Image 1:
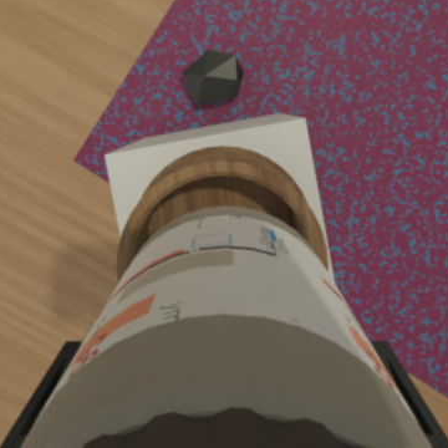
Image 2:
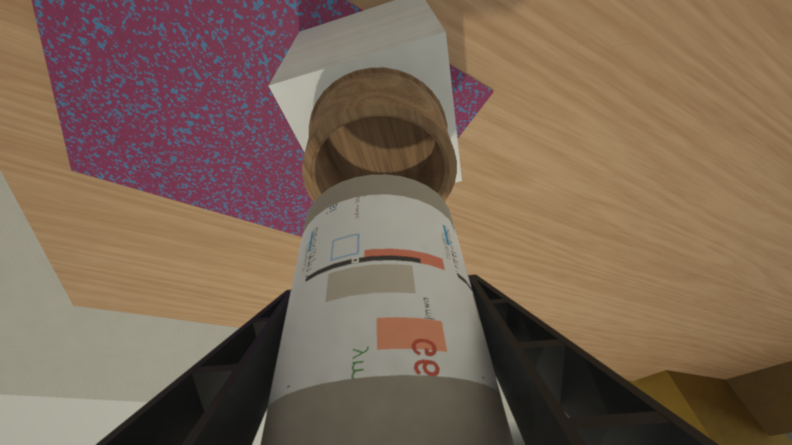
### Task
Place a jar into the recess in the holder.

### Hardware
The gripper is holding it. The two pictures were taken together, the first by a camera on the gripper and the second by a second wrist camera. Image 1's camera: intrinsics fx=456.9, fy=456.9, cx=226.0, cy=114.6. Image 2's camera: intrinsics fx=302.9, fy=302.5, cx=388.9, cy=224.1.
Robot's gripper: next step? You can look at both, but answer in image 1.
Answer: It's lined up and straight, so slide it straight in.
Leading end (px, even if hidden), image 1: [226, 310]
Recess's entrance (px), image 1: [222, 266]
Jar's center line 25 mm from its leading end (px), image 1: [226, 355]
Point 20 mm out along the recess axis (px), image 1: [222, 287]
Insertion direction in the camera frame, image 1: [0.00, -0.03, 1.00]
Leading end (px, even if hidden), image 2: [379, 230]
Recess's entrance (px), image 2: [380, 179]
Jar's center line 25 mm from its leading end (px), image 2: [381, 276]
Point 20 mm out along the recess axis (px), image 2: [381, 204]
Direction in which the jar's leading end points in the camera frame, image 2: [-0.05, -0.72, 0.69]
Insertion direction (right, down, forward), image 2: [-0.05, -0.72, 0.69]
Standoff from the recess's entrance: 37.4 mm
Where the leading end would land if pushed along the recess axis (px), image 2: [377, 179]
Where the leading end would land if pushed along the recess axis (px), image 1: [226, 266]
